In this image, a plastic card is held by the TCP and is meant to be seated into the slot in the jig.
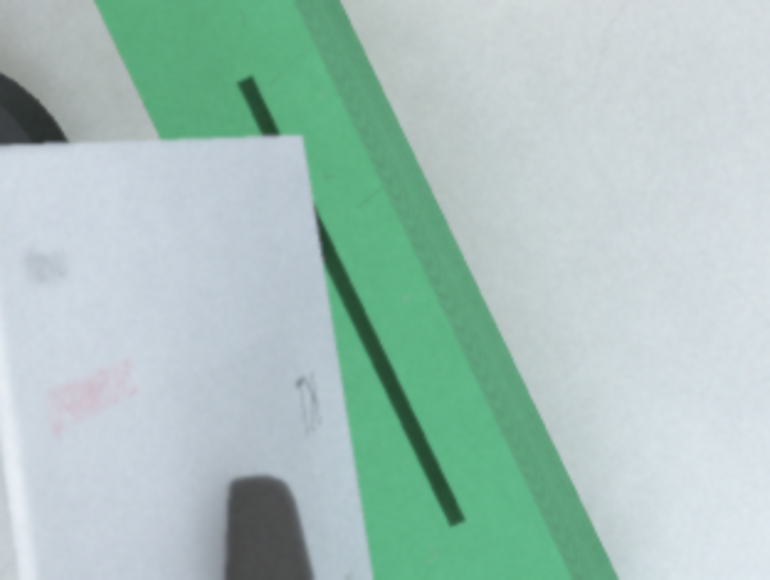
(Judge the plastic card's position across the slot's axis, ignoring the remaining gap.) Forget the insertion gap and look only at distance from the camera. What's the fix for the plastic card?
Move it toward the camera.
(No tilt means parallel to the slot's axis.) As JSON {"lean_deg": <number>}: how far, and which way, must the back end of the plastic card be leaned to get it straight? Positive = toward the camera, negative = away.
{"lean_deg": -6}
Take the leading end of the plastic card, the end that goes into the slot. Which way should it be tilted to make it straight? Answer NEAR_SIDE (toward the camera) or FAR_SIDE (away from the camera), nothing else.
NEAR_SIDE
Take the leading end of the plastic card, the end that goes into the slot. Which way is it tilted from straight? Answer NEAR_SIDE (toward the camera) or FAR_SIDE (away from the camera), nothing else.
FAR_SIDE
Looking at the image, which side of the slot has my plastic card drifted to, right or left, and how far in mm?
Right, 2.8 mm
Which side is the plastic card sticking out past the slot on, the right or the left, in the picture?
right
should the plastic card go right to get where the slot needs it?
no
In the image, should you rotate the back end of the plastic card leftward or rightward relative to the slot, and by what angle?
Rightward, 7°
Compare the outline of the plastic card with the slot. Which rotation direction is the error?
Clockwise
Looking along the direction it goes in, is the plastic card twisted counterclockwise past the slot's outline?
No.
